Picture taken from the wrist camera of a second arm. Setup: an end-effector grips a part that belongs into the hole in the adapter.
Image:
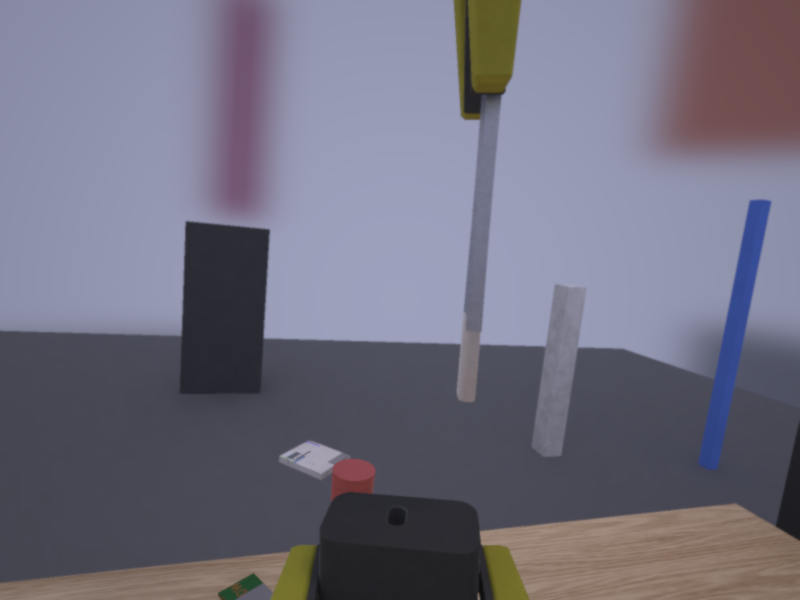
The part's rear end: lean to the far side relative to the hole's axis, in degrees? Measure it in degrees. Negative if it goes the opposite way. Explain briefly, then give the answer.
If it were straight, the part would be seen about 71° from end-on
It's seen about 70° from end-on
Its rear end leans 71 - 70 = 1° to the near side, so its leading end points to the far side
=> -1
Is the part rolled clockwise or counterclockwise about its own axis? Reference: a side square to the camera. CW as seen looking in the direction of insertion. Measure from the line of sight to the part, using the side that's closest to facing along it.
Counterclockwise
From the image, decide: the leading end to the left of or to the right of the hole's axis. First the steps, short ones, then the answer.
Leading end at (465, 397), hole at (396, 515)
Gap along the axis ≈ 29.7 mm
Pushed straight in, it lands at (460, 511)
Its miss has a component of 63.6 px right
Scale that way ≈ 4.05 px/mm
Offset = 63.6 / 4.05 = 15.7 mm
=> Right
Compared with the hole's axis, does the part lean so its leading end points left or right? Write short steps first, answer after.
Leading end at (465, 397)
50 mm back along its center line: (483, 185)
If it were straight, that would be at (474, 185)
The difference has a component of 8.3 px right
At about 4.45 px/mm, that's 8.3 / 4.45 = 1.9 mm
Its rear end leans asin(1.9 / 50) = 2° that way, so its leading end points left
=> Left
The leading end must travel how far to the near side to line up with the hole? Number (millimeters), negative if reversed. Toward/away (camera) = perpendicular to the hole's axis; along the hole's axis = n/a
3.5
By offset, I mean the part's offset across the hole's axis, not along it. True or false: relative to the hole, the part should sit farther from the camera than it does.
False
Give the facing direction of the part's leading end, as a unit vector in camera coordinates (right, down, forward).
[-0.06, 0.99, 0.15]
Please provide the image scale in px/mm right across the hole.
4.1
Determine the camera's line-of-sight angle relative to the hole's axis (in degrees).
57
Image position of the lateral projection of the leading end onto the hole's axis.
(399, 398)
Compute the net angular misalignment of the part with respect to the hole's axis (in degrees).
2
